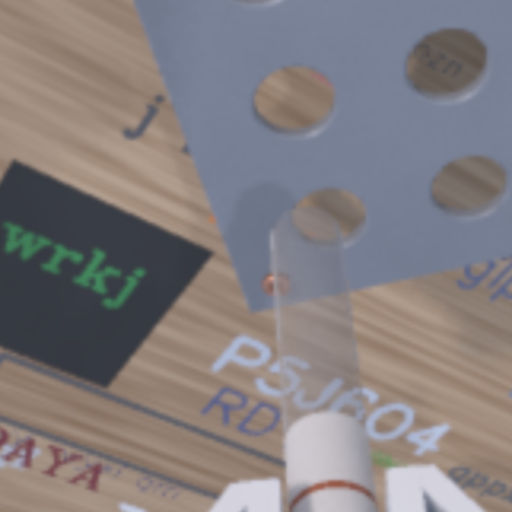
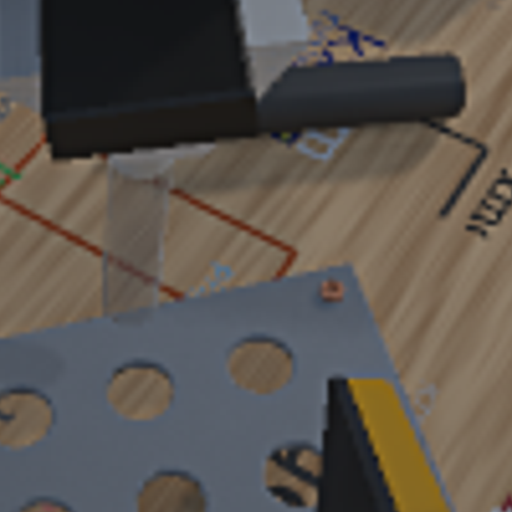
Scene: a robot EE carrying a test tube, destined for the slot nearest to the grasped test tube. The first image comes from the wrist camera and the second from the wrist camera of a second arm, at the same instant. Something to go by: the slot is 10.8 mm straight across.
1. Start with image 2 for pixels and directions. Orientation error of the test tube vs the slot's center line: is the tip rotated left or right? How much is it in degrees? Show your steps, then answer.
Tip at [129, 304]
30 mm back along its center line: [138, 183]
If it were straight, that would be at [120, 183]
The difference has a component of 18.2 px right
At about 7.29 px/mm, that's 18.2 / 7.29 = 2.5 mm
Its back end leans asin(2.5 / 30) = 5° that way, so its tip points left
Answer: 5 degrees left
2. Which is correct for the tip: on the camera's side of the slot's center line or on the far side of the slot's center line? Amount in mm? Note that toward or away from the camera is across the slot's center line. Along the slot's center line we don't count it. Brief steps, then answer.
Image 2: tip at [129, 304], slot at [140, 389]
Image 1: tip at [305, 233], slot at [295, 103]
Let g be the gap along the axis, d the offset away from image 2's camera, and s the offset to the right in image 2
s ≈ -0.8 mm
In image 2 it looks 12.8 mm out along the axis: 0.5 g + 0.87 d = 12.8
In image 1 it looks 15.3 mm out along the axis: 0.58 g - 0.01 d - 0.81 s = 15.3
Solving: g = 25.3 mm, d = 0.2 mm
Answer: 0.2 mm to the far side
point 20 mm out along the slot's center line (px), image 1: [304, 200]
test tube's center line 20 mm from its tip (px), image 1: [316, 339]
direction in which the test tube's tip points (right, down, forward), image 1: [-0.07, -0.72, 0.69]
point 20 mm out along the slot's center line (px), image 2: [135, 324]
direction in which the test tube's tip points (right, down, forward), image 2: [0.00, 0.66, 0.75]
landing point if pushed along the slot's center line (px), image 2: [135, 388]
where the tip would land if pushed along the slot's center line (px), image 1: [293, 109]
